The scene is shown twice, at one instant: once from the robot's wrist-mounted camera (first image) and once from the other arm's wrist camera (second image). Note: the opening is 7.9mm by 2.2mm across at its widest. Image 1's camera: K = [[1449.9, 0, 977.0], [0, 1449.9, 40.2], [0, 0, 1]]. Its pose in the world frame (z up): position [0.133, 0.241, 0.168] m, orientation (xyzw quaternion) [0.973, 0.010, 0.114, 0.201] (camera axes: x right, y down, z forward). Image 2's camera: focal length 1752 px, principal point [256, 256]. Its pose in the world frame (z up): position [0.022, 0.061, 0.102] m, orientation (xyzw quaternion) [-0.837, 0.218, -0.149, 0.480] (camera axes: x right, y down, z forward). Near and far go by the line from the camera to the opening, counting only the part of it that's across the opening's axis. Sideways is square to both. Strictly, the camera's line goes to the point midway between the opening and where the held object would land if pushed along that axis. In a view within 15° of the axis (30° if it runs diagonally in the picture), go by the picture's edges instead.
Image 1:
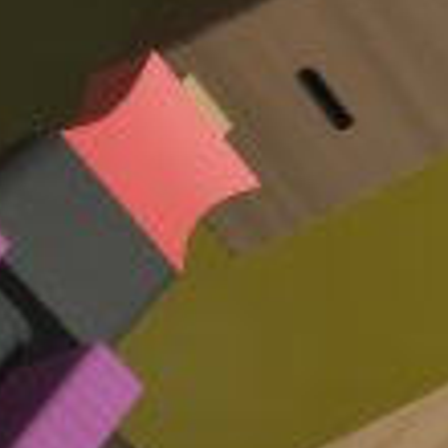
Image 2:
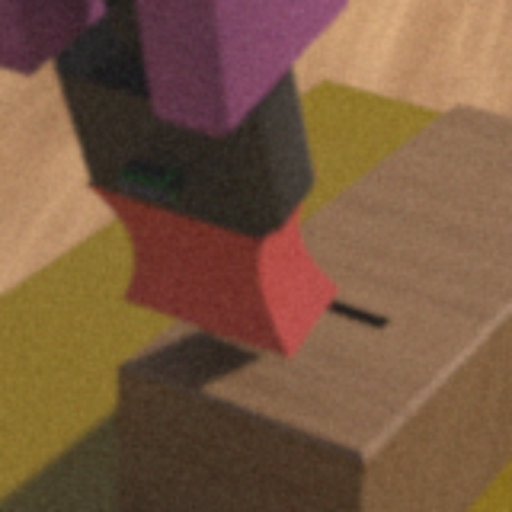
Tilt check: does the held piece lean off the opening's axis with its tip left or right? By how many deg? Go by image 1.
12 degrees right

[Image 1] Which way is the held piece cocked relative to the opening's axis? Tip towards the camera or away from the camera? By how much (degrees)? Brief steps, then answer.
Tip at [207, 101]
20 mm back along its center line: [84, 220]
If it were straight, that would be at [150, 196]
The difference has a component of 53.1 px away from the camera
At about 9.69 px/mm, that's 53.1 / 9.69 = 5.5 mm
Its tail end leans asin(5.5 / 20) = 16° that way, so its tip points towards the camera
So: 16 degrees towards

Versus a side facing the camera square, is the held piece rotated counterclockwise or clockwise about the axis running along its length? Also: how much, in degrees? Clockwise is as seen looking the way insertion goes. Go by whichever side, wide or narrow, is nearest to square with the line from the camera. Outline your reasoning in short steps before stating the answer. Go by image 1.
Across its tip, its midline runs from [185, 74] to [228, 128]
Square to the camera, that would run from [179, 79] to [235, 124]
So it's rolled about 18° clockwise
So: 18 degrees clockwise

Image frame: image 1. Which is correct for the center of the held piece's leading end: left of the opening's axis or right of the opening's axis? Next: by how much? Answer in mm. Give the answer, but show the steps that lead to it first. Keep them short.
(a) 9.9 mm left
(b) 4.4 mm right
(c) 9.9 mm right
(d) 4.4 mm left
Tip at [207, 101], opening at [324, 99]
Gap along the axis ≈ 0.4 mm
Pushed straight in, it lands at [208, 99]
Its miss has a component of 103.8 px left
Scale that way ≈ 10.45 px/mm
Offset = 103.8 / 10.45 = 9.9 mm
So: a

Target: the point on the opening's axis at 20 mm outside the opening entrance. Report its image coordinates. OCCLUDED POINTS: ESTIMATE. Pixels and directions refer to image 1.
[285, 191]

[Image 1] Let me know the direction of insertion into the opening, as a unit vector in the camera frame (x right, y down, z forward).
[-0.22, -0.39, 0.89]

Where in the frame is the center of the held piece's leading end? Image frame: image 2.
[239, 335]

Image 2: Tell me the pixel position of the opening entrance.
[348, 311]

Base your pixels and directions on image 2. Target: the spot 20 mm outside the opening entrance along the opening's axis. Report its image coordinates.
[364, 110]

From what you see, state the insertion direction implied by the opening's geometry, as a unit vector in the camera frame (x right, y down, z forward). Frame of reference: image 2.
[-0.04, 0.87, 0.50]

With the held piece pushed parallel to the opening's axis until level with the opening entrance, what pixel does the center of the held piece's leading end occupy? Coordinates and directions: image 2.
[239, 339]

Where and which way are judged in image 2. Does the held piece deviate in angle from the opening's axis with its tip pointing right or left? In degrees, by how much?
10 degrees right
